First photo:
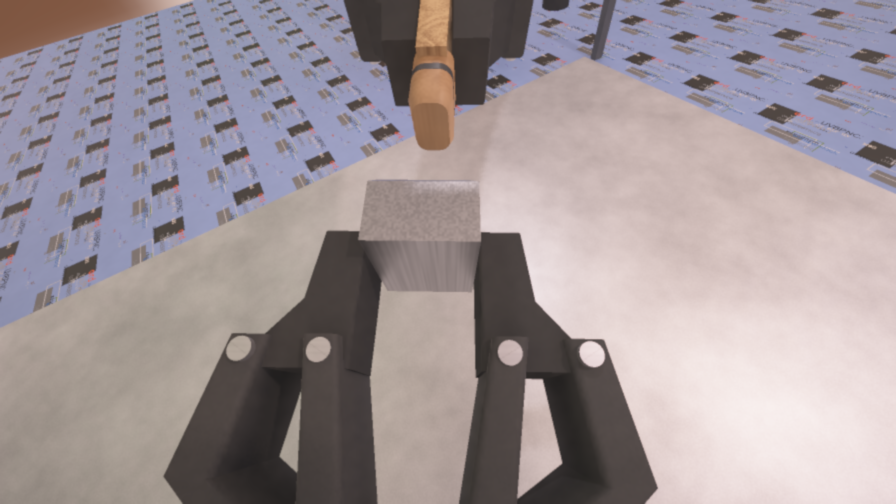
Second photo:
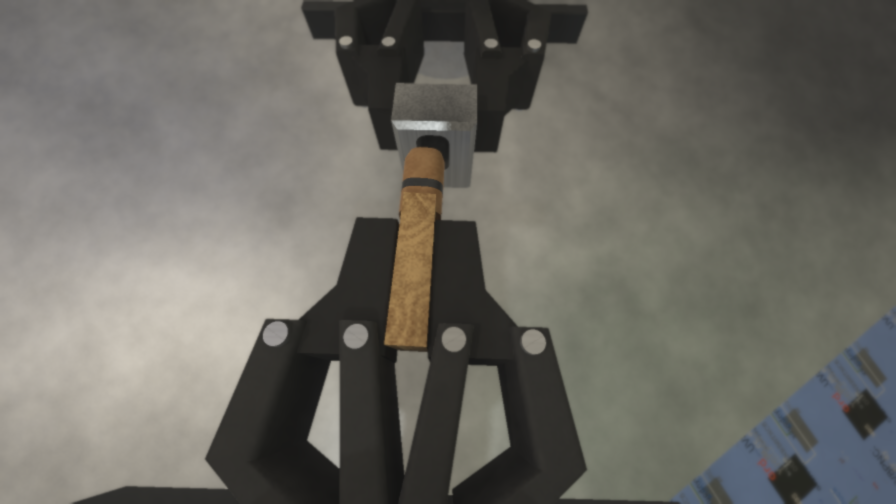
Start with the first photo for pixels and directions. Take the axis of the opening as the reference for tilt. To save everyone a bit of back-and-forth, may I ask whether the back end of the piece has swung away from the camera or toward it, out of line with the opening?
Away

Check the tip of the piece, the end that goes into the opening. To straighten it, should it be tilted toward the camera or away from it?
Away from it

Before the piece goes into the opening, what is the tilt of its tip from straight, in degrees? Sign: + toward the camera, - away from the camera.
+2°

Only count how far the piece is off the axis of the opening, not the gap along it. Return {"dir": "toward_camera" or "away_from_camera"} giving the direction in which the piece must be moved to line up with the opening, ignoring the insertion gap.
{"dir": "away_from_camera"}

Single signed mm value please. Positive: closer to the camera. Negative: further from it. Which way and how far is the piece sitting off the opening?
13

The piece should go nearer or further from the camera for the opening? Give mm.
Further, 13 mm.
